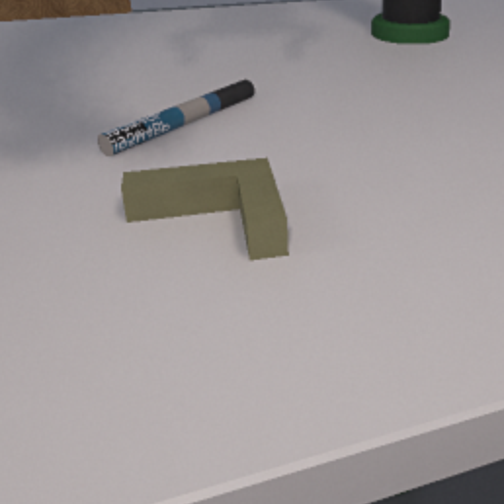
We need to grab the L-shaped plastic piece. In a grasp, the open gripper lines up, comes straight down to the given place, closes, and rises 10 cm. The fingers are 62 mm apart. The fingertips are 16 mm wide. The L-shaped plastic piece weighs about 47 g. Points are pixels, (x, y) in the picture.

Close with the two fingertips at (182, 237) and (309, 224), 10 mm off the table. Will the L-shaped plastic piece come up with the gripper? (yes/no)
yes
